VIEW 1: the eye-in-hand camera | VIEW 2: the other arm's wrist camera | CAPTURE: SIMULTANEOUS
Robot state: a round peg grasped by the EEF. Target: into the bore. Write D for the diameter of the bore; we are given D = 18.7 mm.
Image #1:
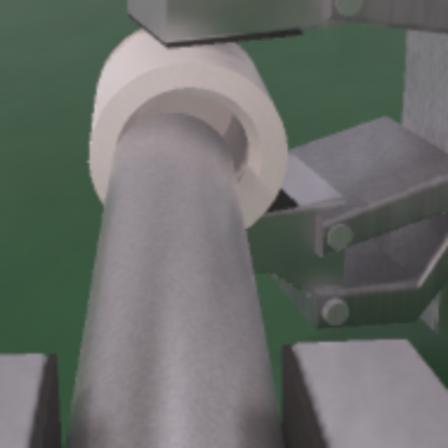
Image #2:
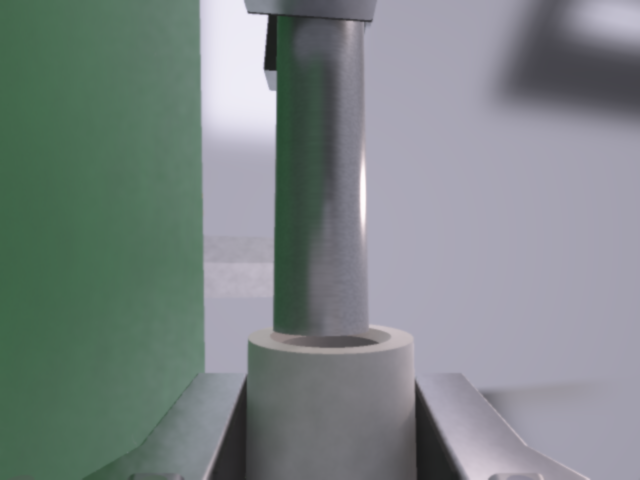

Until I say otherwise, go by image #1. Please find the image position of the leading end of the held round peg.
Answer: [172, 170]
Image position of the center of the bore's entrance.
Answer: [188, 157]
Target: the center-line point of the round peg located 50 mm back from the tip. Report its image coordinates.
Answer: [174, 389]
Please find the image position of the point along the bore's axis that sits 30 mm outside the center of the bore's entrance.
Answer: [205, 258]
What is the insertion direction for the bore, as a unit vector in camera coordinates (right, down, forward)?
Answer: [-0.04, -0.26, 0.96]
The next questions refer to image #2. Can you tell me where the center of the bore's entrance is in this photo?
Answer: [330, 334]
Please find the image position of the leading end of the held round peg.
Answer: [320, 329]
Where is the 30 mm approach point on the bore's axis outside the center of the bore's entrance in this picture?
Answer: [329, 175]
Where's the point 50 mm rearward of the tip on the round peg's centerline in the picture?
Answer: [320, 84]
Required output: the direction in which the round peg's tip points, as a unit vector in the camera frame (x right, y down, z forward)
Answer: [0.00, 0.99, -0.12]
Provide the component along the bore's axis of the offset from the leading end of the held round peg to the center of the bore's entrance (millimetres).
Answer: 0.5 mm
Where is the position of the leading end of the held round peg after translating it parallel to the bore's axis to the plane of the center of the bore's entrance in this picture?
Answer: [320, 332]
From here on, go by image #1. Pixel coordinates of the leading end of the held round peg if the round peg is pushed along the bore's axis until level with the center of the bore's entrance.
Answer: [172, 169]
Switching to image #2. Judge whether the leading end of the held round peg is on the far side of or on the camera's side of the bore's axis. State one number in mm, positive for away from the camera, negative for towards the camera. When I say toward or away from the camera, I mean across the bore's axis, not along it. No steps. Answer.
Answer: 2.5
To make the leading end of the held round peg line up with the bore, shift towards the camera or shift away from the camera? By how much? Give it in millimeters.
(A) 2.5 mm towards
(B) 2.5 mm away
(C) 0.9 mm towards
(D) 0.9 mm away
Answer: A
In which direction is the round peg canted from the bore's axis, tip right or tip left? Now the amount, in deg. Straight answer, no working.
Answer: 0°
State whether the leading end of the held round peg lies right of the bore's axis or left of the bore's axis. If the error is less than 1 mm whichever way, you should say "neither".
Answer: Left
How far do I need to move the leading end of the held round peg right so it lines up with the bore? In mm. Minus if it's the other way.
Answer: 1.8
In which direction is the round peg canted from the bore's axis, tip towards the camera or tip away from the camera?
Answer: Towards
